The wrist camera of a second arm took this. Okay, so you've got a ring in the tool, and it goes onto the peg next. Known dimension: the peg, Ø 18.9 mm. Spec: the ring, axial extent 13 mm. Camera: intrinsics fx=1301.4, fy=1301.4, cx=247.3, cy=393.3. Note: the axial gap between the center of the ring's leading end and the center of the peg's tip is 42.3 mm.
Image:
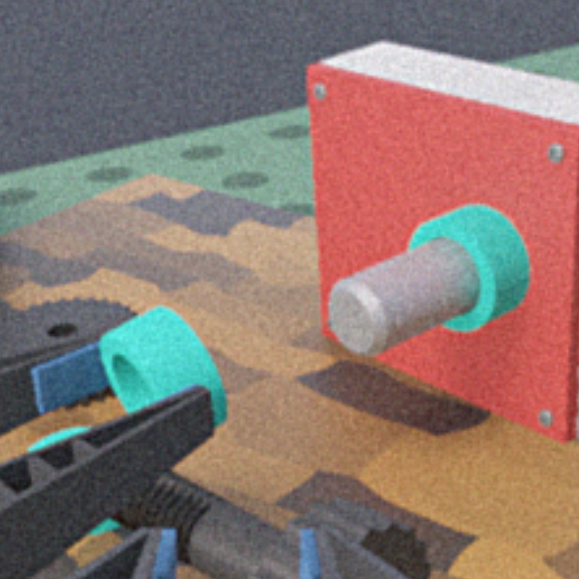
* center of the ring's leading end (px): (190, 365)
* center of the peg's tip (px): (351, 321)
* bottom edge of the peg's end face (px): (364, 351)
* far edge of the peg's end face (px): (333, 329)
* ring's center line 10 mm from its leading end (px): (150, 388)
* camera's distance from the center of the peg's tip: 29.5 cm
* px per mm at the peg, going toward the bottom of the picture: 4.4
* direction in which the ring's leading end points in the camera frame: [0.81, -0.48, 0.35]
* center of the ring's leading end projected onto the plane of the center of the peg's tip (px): (339, 299)
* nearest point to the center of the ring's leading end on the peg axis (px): (202, 389)
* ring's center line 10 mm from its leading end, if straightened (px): (151, 382)
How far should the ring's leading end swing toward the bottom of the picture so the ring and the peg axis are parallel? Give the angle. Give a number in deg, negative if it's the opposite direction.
6
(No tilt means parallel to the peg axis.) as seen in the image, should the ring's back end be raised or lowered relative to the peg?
it should be raised.
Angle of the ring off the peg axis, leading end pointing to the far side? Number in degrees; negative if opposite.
-11
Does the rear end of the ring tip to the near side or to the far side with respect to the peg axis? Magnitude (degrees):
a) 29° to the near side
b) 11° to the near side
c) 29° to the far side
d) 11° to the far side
d
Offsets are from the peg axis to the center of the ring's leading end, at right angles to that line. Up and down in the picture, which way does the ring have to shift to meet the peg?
Down
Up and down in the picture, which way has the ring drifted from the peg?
Up
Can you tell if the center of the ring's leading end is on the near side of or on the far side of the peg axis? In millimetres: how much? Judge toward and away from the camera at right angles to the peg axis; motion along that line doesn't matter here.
1 mm to the far side
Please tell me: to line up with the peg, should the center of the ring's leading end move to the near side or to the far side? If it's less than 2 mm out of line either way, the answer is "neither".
neither
